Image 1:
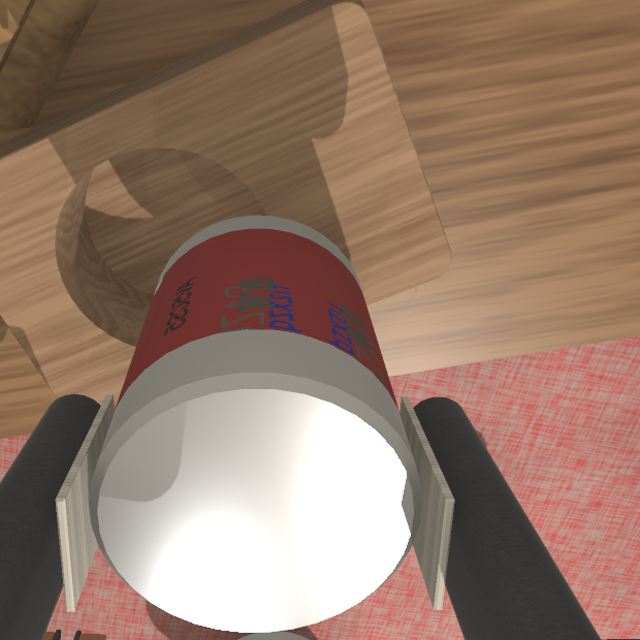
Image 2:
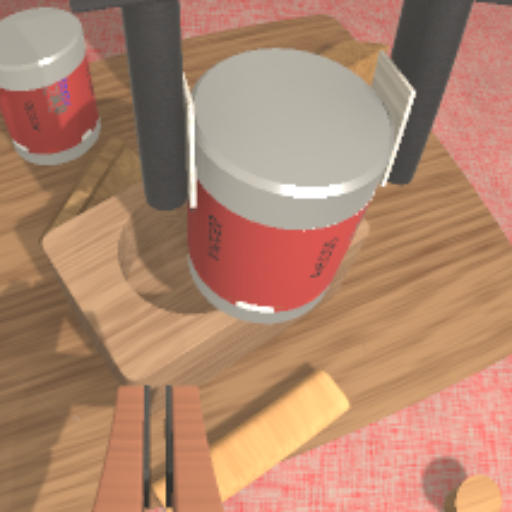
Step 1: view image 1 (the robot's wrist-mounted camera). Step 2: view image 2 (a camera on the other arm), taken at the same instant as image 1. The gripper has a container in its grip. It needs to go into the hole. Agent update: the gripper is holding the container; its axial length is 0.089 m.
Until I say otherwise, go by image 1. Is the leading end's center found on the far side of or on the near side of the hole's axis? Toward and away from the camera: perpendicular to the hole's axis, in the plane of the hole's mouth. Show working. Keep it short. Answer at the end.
Image 1: leading end at [259, 312], hole at [166, 257]
Image 2: leading end at [261, 258], hole at [190, 247]
Let g be the gap along the axis, d the offset away from image 1's camera, and s the offset to the right in image 1
s ≈ 30.0 mm
In image 1 it looks 6.8 mm out along the axis: 0.39 g + 0.91 d - 0.17 s = 6.8
In image 2 it looks -4.2 mm out along the axis: 0.52 g - 0.86 d + 0.01 s = -4.2
Solving: g = 7.6 mm, d = 9.8 mm
Answer: far side
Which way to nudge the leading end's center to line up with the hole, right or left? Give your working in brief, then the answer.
Leading end at [259, 312], hole at [166, 257]
Gap along the axis ≈ 7.6 mm
Pushed straight in, it lands at [259, 302]
Its miss has a component of 99.1 px right
Scale that way ≈ 3.3 px/mm
Offset = 99.1 / 3.3 = 30.0 mm
Answer: left
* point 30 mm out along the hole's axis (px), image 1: [152, 299]
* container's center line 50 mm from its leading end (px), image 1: [258, 406]
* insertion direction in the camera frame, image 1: [-0.03, -0.43, 0.90]
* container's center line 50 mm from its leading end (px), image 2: [277, 187]
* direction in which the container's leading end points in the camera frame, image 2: [0.05, 0.42, 0.91]
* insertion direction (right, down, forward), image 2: [0.05, 0.42, 0.91]
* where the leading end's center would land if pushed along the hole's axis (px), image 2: [259, 266]
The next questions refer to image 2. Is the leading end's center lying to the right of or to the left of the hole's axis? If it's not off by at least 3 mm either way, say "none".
right
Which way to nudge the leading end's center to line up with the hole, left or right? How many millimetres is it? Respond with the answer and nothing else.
left, 31.1 mm
